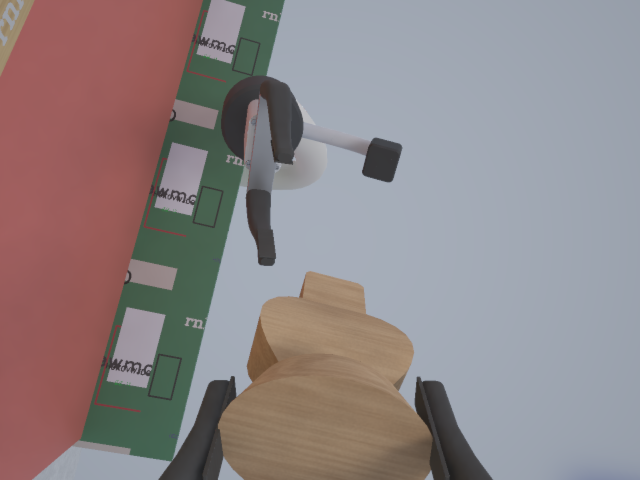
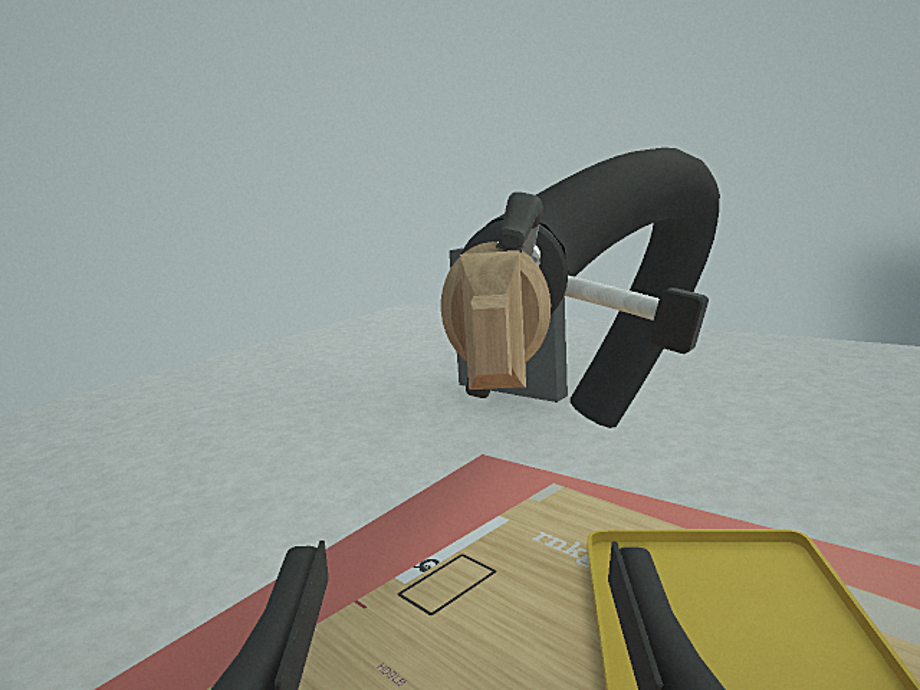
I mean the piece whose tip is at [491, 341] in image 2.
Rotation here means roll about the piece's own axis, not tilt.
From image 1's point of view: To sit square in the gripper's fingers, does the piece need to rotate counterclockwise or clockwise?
counterclockwise
